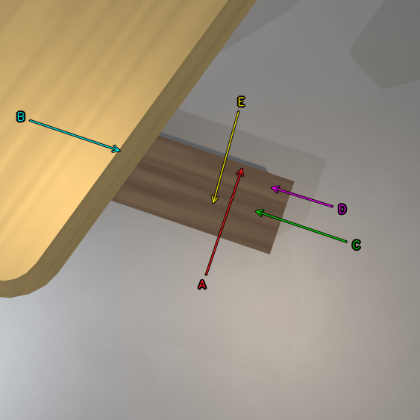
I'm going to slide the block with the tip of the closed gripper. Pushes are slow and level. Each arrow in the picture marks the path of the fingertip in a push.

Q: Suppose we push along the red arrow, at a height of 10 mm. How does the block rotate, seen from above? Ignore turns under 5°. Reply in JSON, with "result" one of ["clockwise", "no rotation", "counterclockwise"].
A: {"result": "counterclockwise"}

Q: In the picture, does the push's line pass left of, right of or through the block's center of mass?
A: Right of it

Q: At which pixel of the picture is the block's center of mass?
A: (184, 186)

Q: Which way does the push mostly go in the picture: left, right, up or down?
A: up

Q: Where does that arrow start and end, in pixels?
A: From (206, 274) to (241, 169)
